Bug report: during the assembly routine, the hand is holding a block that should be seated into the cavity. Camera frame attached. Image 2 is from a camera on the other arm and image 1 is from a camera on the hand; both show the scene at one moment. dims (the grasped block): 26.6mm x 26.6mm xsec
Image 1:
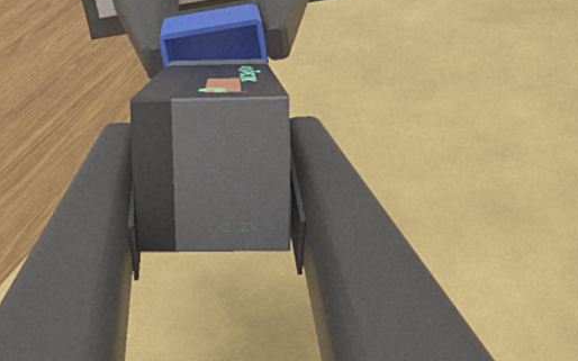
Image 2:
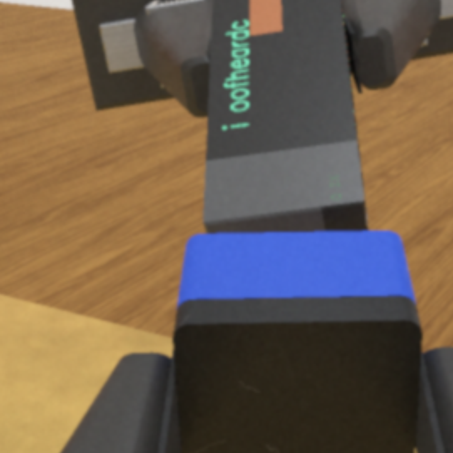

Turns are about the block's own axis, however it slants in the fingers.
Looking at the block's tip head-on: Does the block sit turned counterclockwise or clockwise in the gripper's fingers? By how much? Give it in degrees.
0.6 deg counterclockwise
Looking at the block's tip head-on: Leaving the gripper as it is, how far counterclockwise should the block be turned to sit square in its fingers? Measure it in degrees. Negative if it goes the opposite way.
-0.6
